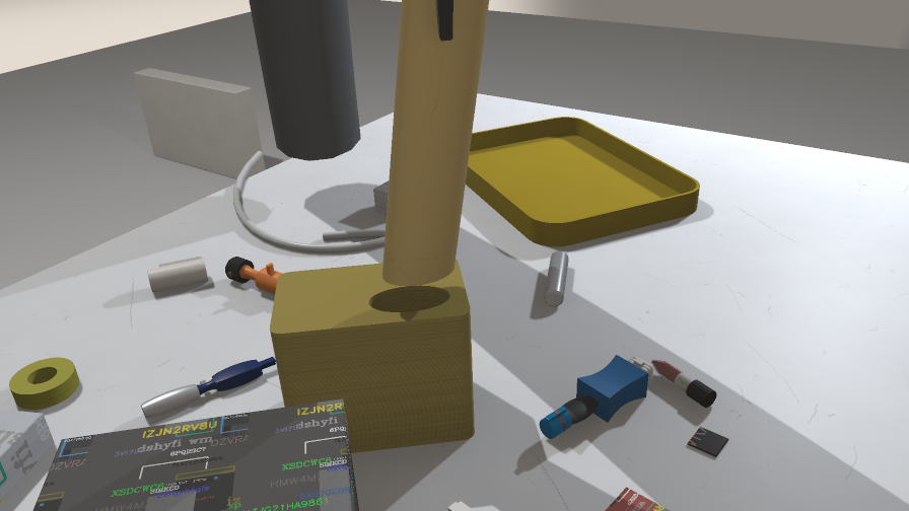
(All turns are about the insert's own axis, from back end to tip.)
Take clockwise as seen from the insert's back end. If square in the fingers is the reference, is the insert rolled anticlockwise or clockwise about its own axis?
anticlockwise
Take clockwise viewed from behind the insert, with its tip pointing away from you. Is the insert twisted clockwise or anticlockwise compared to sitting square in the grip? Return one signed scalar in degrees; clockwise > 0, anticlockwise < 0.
-26
